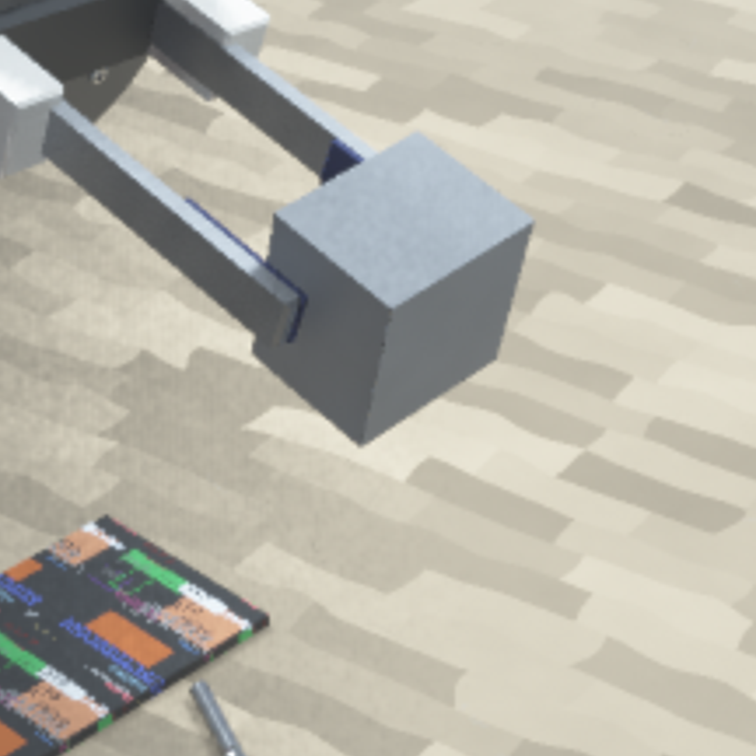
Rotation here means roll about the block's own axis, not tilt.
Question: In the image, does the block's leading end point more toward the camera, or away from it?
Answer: toward
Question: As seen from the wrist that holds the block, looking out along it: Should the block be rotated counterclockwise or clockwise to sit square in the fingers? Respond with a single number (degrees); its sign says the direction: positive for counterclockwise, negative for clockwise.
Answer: 10
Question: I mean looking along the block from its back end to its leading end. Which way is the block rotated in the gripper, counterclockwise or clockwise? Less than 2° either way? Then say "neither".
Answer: clockwise
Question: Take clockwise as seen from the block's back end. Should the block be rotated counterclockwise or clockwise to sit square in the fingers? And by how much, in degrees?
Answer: 10° counterclockwise
